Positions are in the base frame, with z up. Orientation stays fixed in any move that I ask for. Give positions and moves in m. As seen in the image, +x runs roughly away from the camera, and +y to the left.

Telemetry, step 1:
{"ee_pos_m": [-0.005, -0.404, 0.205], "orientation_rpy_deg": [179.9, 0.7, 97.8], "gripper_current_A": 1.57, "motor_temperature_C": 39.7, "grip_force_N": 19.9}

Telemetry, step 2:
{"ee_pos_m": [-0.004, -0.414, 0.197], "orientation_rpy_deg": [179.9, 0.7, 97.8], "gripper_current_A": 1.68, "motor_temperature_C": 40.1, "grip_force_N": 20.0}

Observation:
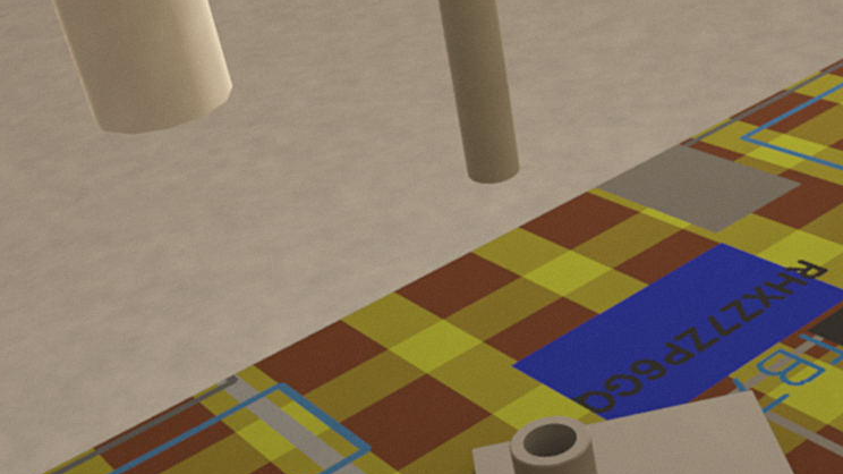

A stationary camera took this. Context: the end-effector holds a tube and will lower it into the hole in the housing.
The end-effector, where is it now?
[-0.004, -0.414, 0.197]
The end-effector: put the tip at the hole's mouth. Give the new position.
[-0.019, -0.415, 0.134]
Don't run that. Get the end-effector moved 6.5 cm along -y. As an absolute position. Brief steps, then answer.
Now at [-0.004, -0.414, 0.197]
Move by [0.000, -0.065, 0.000]
x: -0.004 + 0.000 = -0.004
y: -0.414 - 0.065 = -0.479
z: 0.197 + 0.000 = 0.197
=> [-0.004, -0.479, 0.197]
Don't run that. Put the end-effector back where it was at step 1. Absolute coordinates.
[-0.005, -0.404, 0.205]
